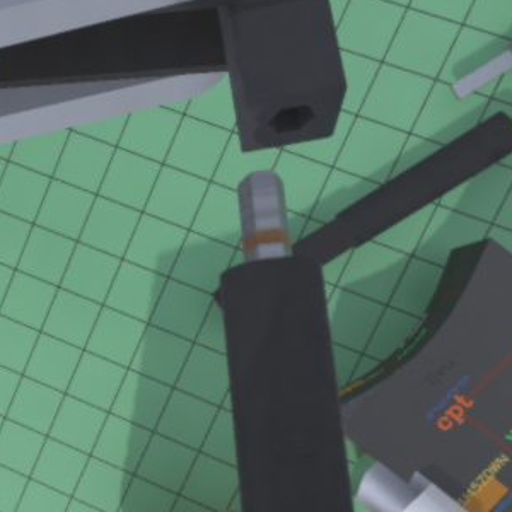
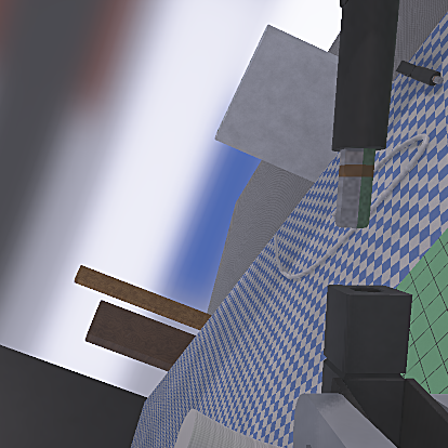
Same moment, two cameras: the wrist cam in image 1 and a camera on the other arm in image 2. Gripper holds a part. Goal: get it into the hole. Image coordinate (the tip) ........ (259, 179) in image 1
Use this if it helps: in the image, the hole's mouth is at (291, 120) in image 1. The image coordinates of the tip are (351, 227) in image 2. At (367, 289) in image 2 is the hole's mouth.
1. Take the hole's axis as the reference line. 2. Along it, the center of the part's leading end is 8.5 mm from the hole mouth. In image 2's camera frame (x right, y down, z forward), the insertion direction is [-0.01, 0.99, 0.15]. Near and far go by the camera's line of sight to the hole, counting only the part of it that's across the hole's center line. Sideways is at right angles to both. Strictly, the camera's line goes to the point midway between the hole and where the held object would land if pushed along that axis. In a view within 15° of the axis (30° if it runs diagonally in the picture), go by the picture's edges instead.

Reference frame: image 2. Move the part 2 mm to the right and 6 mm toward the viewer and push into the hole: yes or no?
No. That move goes the wrong way. Swing the part's back end 2° away from the viewer, pivoting on its tip. Move the part 2 mm to the right and 6 mm away from the viewer. Then slide it straight in.
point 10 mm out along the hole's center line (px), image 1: (307, 209)
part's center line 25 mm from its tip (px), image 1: (288, 441)
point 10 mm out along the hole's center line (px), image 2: (372, 215)
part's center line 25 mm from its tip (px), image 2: (369, 7)
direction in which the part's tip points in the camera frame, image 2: [-0.02, 0.98, 0.20]
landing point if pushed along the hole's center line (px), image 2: (347, 294)
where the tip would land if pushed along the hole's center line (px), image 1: (246, 101)
